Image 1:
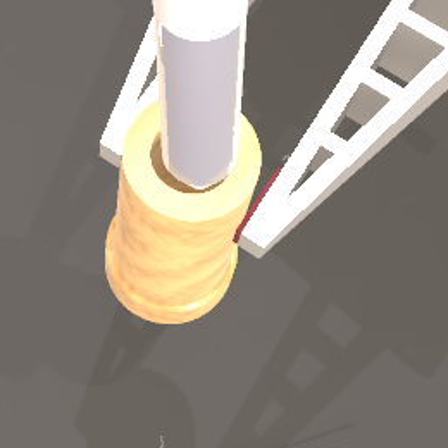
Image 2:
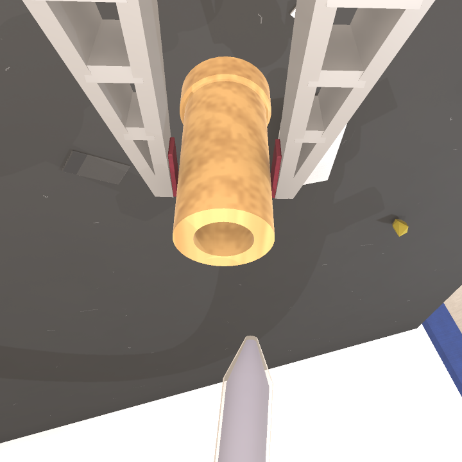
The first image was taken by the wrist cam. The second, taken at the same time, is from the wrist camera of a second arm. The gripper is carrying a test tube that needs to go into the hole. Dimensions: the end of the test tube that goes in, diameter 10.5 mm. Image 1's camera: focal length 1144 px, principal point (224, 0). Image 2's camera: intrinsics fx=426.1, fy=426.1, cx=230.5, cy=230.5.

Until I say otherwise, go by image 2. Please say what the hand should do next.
Swing the test tube's tail end 6 degrees right, pivoting on its tip. Shift the test tube 6 mm left and 11 mm closer to the camera. Then push it straight in.
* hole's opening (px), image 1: (192, 154)
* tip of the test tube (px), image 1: (199, 181)
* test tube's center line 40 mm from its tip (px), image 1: (200, 30)
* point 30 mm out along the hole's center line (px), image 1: (210, 67)
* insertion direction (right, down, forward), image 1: [-0.11, 0.53, 0.84]
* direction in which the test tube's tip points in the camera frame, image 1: [-0.02, 0.57, 0.82]
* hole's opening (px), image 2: (223, 240)
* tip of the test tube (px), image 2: (251, 338)
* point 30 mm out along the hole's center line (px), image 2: (221, 374)
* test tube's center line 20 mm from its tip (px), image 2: (243, 436)
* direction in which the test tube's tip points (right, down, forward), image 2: [0.10, -0.82, 0.57]
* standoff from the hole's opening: 19 mm
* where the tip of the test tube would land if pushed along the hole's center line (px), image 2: (249, 265)
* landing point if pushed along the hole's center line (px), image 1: (188, 227)
